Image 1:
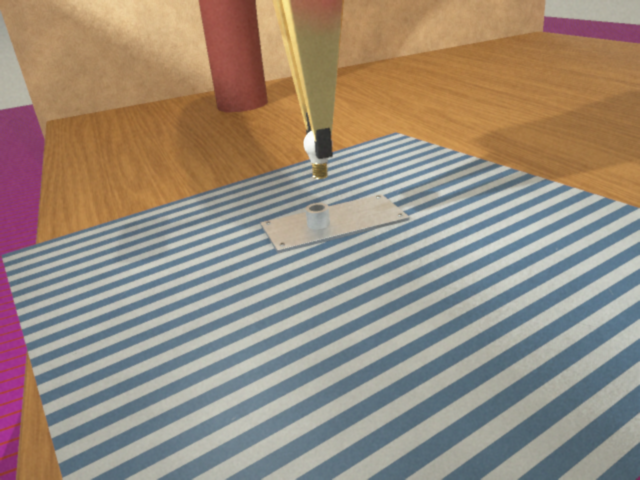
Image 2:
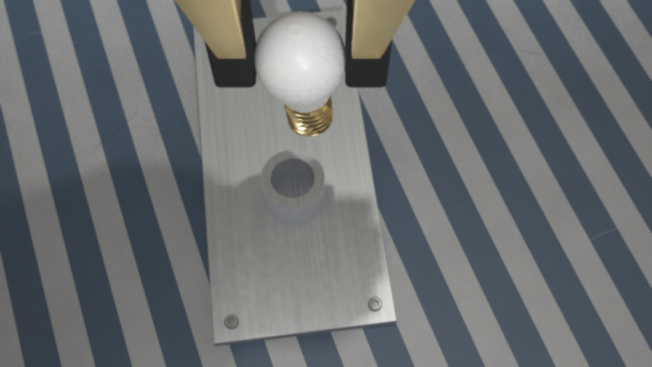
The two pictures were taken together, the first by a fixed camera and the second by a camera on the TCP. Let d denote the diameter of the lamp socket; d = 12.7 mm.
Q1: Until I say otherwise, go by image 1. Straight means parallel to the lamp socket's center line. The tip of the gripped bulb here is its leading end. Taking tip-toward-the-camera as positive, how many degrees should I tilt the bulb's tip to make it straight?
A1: -5 degrees

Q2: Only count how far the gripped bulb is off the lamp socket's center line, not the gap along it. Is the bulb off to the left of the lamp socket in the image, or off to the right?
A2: It's off to the right.

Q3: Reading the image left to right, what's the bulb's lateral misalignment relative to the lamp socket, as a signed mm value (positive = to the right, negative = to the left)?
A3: +5.0 mm

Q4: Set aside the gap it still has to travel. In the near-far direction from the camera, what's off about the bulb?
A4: It's too near the camera.

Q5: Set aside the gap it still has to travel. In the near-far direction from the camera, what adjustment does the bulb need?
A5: Move it farther from the camera.

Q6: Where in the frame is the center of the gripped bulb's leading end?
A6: (320, 176)

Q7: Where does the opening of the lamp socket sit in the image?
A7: (317, 207)

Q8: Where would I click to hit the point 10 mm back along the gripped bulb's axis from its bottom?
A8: (319, 164)

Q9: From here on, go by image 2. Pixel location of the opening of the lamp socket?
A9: (292, 178)

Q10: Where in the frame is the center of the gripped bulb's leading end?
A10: (310, 118)

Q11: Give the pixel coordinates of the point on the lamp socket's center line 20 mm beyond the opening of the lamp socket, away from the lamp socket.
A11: (289, 145)

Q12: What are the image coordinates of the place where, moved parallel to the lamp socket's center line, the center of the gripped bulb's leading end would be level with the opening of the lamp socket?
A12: (312, 165)

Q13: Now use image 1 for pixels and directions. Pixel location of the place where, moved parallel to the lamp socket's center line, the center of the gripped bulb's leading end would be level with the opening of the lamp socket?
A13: (323, 209)
